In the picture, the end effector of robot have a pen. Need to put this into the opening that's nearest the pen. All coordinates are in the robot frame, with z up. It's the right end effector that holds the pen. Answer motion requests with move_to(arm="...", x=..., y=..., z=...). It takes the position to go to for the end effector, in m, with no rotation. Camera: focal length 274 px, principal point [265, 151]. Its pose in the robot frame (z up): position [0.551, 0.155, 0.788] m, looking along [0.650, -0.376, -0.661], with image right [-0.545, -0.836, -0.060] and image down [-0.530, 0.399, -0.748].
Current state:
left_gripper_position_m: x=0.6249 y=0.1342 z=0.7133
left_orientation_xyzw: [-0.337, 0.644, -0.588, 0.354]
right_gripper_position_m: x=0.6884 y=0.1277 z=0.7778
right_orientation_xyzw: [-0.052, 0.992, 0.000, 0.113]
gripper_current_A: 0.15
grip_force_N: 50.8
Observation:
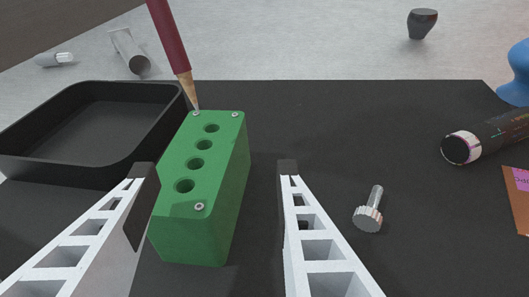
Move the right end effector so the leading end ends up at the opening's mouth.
move_to(arm="right", x=0.6923, y=0.1280, z=0.7563)

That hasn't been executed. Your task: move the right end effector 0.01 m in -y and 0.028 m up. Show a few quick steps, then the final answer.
Now at x=0.6884 y=0.1277 z=0.7778
Move by x=0.0000 y=-0.0100 z=0.0280
x: 0.6884 + 0.0000 = 0.6884
y: 0.1277 - 0.0100 = 0.1177
z: 0.7778 + 0.0280 = 0.8058
Final answer: move_to(arm="right", x=0.6884, y=0.1177, z=0.8058)
